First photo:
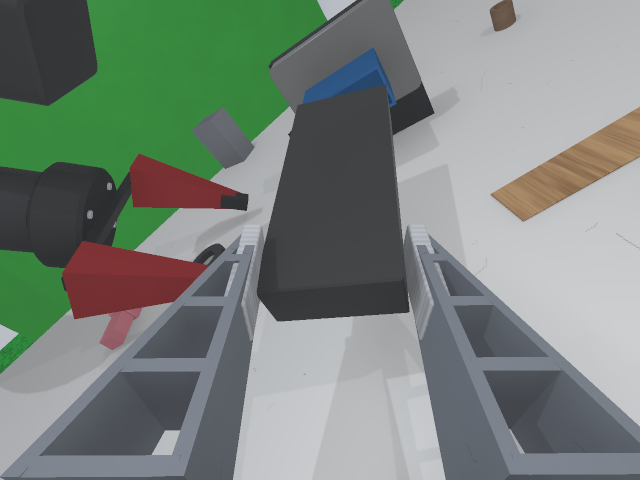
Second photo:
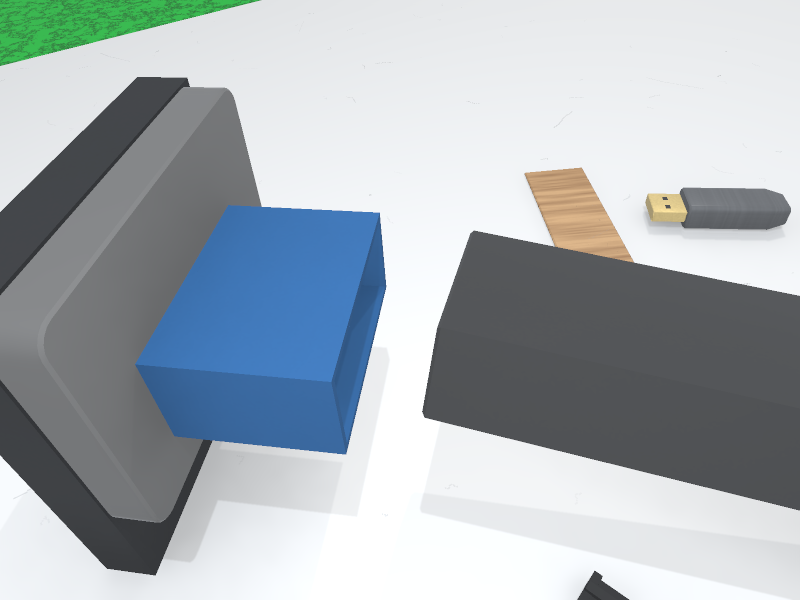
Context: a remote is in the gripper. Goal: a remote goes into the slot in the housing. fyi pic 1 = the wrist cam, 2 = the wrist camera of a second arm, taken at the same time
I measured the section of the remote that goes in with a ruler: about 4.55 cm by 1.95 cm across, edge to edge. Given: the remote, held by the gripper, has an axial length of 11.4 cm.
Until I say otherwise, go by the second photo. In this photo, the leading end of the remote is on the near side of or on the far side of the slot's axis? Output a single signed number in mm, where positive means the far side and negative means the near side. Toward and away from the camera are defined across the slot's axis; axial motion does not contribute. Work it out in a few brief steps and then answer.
The second photo: leading end at [448, 312], slot at [364, 325]
The first photo: leading end at [344, 112], slot at [347, 108]
Let g be the gap along the axis, d the offset away from the second photo's camera, and s the offset downward in the second photo
s ≈ -4.0 mm
In the second photo it looks 17.3 mm out along the axis: 0.98 g + 0.19 d = 17.3
In the first photo it looks -1.6 mm across the axis (right is positive): 0.94 d - 0.34 s = -1.6
Solving: g = 18.3 mm, d = -3.1 mm
Final answer: -3.1
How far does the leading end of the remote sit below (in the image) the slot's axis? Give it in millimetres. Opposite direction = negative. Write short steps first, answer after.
Leading end at [448, 312], slot at [364, 325]
Gap along the axis ≈ 18.2 mm
Pushed straight in, it lands at [362, 306]
Its miss has a component of 18.9 px toward the top of the picture
Scale that way ≈ 4.69 px/mm
Offset = 18.9 / 4.69 = 4.0 mm
Final answer: -4.0
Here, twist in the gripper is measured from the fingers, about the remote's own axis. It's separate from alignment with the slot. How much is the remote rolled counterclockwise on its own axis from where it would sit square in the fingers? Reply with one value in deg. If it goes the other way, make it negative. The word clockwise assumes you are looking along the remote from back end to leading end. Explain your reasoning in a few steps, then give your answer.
Across its leading end, its midline runs from [442, 348] to [456, 273]
Square in the fingers, that would run from [440, 353] to [457, 269]
So it's rolled about 16° counterclockwise
Final answer: +16
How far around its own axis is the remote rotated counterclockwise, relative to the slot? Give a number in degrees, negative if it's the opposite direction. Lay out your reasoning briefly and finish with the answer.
Across its leading end, its midline runs from [442, 348] to [456, 273]
Matched to the slot, that would run from [444, 341] to [453, 280]
So it's rolled about 17° clockwise
Final answer: -17
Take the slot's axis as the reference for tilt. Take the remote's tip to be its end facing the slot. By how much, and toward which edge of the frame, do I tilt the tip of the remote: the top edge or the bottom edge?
8° toward the bottom edge
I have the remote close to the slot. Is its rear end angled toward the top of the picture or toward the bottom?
Bottom
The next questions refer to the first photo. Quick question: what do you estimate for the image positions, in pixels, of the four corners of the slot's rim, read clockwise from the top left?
[304, 113], [376, 68], [392, 102], [322, 142]
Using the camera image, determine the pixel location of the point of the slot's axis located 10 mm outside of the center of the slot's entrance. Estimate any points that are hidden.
[348, 115]
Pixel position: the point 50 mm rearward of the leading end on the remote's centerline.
[340, 173]
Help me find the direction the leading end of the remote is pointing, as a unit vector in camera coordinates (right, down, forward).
[0.07, -0.77, 0.64]
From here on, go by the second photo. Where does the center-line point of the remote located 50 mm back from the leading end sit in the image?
[699, 367]
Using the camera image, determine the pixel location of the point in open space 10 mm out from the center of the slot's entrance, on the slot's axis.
[410, 328]
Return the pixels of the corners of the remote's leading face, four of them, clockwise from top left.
[470, 233], [457, 301], [422, 411], [437, 328]
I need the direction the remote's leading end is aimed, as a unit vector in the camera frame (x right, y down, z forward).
[-0.97, -0.21, 0.14]
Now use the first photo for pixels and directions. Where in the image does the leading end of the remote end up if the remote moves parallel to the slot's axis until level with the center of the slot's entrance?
[344, 99]
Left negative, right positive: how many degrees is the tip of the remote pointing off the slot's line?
3°
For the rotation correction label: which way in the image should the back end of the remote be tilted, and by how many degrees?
Right, 3°
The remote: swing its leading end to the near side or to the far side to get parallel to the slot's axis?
Far side
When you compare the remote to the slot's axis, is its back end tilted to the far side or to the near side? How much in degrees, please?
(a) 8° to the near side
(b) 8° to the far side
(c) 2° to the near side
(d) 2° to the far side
b
